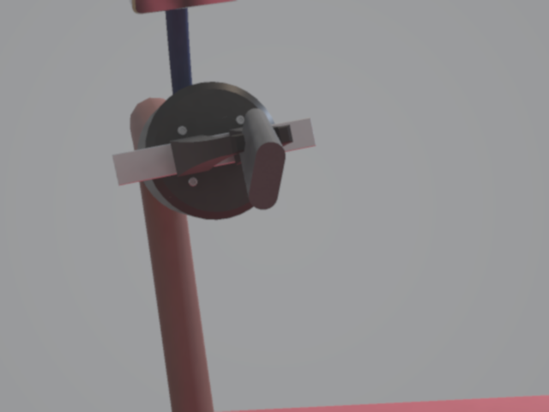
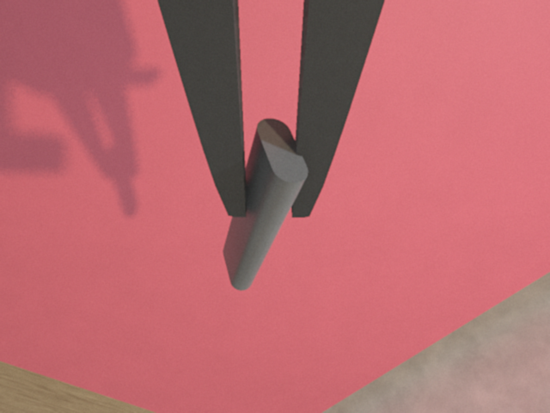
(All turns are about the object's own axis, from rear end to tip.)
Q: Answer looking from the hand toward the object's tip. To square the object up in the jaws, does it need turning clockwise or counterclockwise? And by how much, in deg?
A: 18° clockwise
